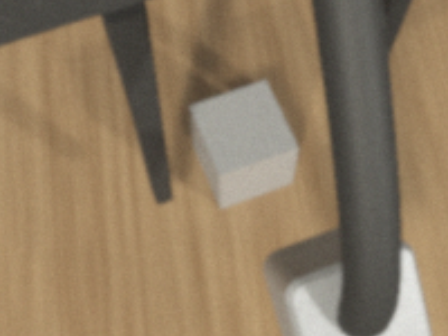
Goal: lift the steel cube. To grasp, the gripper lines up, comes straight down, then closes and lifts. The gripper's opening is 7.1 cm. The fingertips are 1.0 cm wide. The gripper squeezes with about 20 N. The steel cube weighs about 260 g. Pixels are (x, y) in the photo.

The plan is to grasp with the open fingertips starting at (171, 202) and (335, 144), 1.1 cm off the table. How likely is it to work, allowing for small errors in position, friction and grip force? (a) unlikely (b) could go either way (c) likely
c
